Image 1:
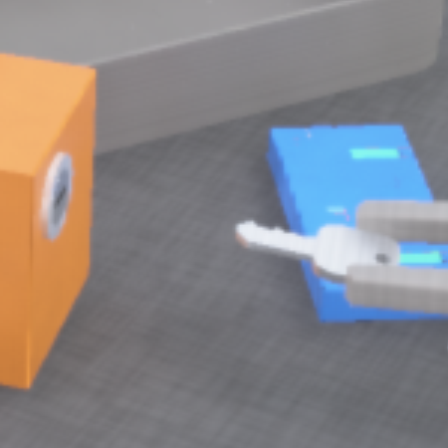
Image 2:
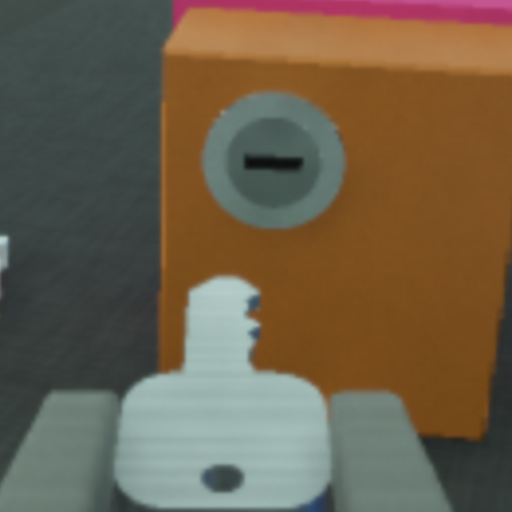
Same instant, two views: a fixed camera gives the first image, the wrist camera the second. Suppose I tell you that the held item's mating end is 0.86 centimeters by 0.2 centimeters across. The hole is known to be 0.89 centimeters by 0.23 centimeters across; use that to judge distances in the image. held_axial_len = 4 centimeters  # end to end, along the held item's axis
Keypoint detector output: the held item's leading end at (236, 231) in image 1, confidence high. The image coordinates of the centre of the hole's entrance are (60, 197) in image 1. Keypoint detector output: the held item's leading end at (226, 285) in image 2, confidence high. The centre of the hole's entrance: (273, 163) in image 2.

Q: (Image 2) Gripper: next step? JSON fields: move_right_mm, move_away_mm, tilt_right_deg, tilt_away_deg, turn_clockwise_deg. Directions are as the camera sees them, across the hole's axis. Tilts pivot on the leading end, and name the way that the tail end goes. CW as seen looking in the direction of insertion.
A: {"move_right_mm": 2.4, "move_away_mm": 0.2, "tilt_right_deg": -7, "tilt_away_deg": -6, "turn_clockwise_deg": 1}
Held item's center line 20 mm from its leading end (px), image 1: (317, 249)
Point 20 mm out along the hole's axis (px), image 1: (137, 210)
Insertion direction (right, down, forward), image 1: [-0.95, -0.18, 0.26]
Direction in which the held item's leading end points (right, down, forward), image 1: [-0.97, -0.22, 0.11]
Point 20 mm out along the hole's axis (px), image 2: (262, 211)
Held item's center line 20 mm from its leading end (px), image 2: (224, 388)
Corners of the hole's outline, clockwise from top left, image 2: (244, 154), (302, 158), (301, 172), (244, 168)
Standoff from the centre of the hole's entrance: 46 mm
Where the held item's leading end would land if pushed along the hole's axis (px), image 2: (258, 158)
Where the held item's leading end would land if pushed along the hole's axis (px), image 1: (57, 199)
